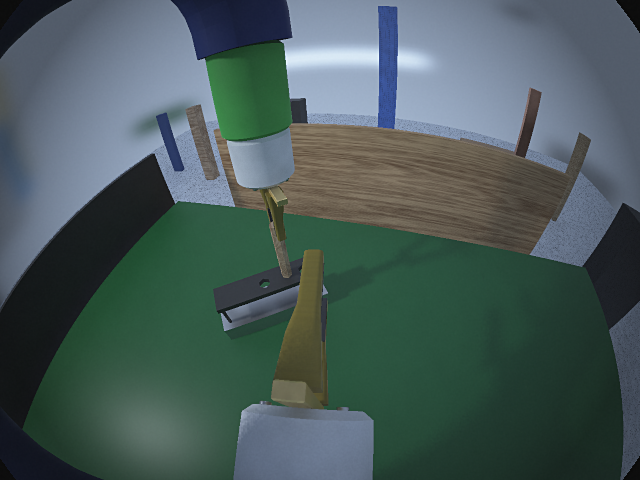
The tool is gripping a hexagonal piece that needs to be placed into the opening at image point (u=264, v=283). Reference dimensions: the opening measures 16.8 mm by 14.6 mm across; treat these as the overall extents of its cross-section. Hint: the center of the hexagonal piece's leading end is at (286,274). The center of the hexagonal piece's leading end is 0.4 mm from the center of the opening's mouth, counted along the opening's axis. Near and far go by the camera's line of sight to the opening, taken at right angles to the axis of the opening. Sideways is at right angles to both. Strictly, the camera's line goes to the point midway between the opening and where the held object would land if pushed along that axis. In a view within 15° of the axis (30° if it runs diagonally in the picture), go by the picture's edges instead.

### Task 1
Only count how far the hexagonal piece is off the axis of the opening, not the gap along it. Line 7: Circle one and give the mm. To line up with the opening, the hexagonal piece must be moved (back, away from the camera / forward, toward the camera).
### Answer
Forward, toward the camera, 3.0 mm
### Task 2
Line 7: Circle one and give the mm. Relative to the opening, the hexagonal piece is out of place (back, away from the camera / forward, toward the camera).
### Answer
Back, away from the camera, 3.0 mm
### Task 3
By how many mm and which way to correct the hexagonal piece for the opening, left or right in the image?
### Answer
33.6 mm left
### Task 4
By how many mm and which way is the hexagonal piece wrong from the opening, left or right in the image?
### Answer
33.6 mm right
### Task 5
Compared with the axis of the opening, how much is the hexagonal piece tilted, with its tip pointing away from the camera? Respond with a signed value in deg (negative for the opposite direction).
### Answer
1.6
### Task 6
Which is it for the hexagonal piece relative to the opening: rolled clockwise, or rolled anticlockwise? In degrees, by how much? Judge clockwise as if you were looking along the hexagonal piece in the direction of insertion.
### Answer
Unclear from this view: somewhere between 10.0° clockwise and 19.0° anticlockwise. A closer look or another angle would help.
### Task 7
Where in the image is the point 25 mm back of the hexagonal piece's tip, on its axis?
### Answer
(284,262)
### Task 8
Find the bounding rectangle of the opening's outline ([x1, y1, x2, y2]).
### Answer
[259, 278, 270, 287]
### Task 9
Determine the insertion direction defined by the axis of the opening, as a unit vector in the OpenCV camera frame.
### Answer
[0.06, 0.72, 0.69]
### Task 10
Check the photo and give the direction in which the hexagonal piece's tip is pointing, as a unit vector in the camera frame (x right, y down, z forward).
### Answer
[0.05, 0.70, 0.71]
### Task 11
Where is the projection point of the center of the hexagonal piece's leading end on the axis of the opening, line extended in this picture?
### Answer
(264,282)
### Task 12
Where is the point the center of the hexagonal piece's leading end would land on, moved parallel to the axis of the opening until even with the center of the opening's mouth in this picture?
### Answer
(287,274)
